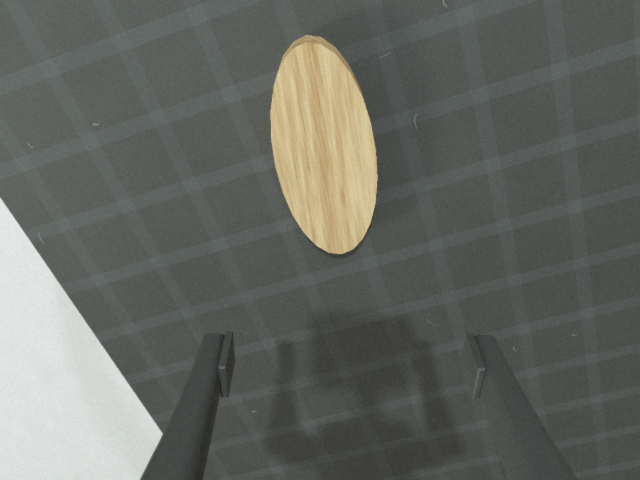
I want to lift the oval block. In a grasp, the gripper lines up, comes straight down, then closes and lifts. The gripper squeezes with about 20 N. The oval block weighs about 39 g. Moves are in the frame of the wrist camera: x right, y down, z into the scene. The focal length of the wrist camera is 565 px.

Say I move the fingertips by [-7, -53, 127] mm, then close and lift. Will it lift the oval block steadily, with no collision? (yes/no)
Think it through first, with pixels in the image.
Open fingertips: [257, 195] and [386, 196]
Their height above the table: 6 mm
Way in: clear.
The fingers overlap it by 10 mm from their tips.
Width at the pads: 44 mm
Once gripped, the pads press on it about 10° from head-on.
Weight: about 39 g
Center of mass: [325, 152], 25 mm horizontally from the middle of where it's gripped
The pads can hold that.
Answer: yes
